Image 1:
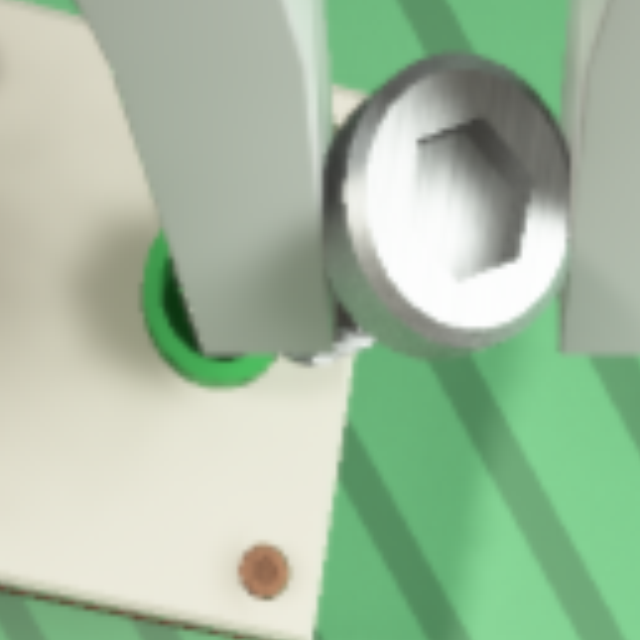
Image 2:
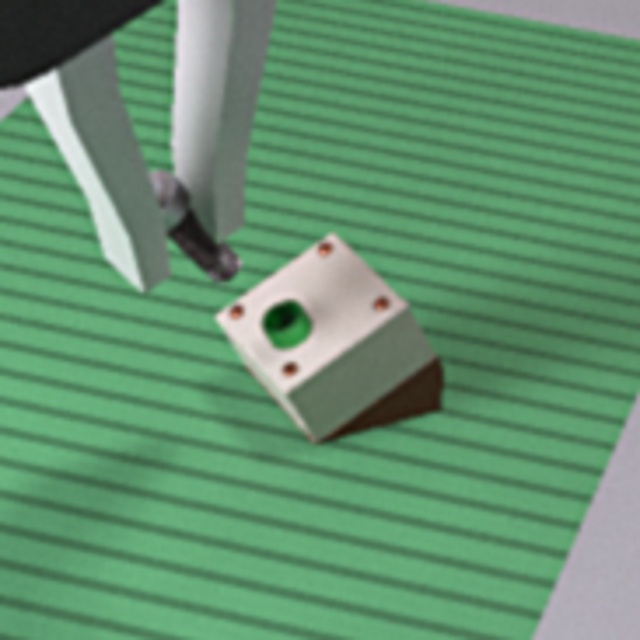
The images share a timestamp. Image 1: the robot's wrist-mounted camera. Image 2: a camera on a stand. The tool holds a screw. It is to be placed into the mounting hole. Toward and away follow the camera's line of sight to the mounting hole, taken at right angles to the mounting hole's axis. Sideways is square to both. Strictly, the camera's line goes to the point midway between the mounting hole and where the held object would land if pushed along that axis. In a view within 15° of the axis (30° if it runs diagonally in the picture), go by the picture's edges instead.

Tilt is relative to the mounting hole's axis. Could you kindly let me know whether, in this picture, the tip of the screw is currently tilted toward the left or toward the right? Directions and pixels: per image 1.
The tip is tilted toward the left.
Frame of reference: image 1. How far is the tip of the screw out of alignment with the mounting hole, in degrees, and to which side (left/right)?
11 degrees, left
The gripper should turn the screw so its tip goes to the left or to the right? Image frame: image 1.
So the tip goes to the right.
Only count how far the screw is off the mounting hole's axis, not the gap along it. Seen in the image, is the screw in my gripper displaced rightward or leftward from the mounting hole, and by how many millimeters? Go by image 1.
Rightward, 5 mm
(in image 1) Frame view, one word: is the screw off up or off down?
down
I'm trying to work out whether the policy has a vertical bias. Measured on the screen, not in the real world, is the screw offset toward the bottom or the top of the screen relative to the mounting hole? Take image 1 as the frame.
Bottom
